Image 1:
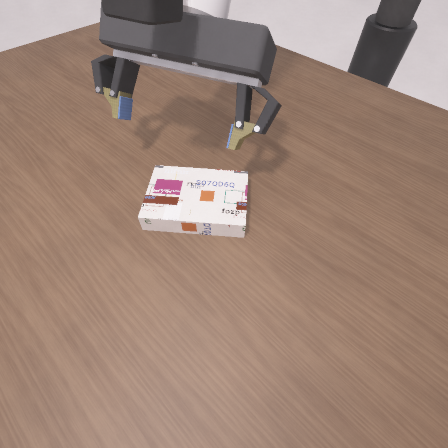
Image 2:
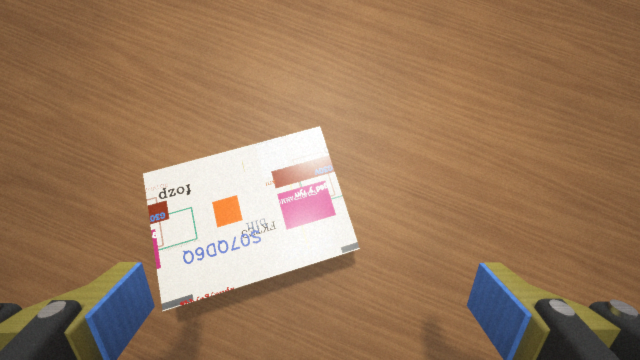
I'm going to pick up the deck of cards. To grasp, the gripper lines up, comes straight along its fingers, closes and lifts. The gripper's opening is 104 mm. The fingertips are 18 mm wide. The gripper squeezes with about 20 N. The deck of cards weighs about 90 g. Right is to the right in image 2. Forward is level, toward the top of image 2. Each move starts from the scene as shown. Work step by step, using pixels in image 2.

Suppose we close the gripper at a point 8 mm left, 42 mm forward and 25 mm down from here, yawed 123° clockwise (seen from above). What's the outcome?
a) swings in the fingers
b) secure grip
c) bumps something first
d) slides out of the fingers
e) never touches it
Open fingertips: (224, 279) and (355, 94)
Their height above the table: 30 mm
Way in: clear.
Between the pads: nothing. They close 8 mm short of it.
Answer: e

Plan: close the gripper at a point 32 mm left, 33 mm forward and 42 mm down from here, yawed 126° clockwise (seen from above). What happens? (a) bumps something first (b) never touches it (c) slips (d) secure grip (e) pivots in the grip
Open fingertips: (180, 290) and (311, 127)
Their height above the table: 13 mm
Way in: a finger hits the deck of cards at (159, 281).
Answer: a

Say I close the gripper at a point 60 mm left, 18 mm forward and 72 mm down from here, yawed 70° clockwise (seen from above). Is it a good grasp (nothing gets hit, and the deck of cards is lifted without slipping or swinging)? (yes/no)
Open fingertips: (196, 157) and (238, 321)
Their height above the table: -17 mm
Way in: a finger hits the table at (143, 149).
Answer: no

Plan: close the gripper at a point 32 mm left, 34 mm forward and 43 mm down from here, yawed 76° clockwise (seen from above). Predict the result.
Open fingertips: (236, 111) and (271, 306)
Their height above the table: 13 mm
Way in: clear.
The fingers overlap it by 13 mm from their tips.
Width at the pads: 66 mm
Once gripped, the pads press on it head-on.
Weight: about 90 g
Center of mass: (253, 212)
The pads can hold that.
Answer: It's held firmly, and lifts cleanly.

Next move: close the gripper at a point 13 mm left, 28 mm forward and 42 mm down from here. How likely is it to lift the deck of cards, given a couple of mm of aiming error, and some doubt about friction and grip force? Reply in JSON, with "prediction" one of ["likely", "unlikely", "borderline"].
Open fingertips: (185, 210) and (389, 211)
Their height above the table: 13 mm
Way in: a finger hits the deck of cards at (161, 239).
Answer: {"prediction": "unlikely"}

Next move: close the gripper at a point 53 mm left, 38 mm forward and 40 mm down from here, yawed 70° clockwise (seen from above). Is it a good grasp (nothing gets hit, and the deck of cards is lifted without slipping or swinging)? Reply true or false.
Open fingertips: (186, 104) and (235, 296)
Their height above the table: 16 mm
Way in: clear.
The fingers overlap it by 10 mm from their tips.
Width at the pads: 67 mm
Once gripped, the pads press on it about 10° from head-on.
Weight: about 90 g
Center of mass: (253, 212)
The pads can hold that.
Answer: true
